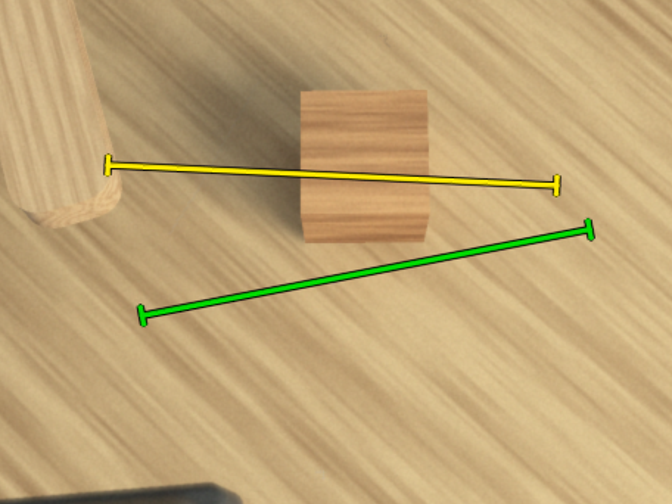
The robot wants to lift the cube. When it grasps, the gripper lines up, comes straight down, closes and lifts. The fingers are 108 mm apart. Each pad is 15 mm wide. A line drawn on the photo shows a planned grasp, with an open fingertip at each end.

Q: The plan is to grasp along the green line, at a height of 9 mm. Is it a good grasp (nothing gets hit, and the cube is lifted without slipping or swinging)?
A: No
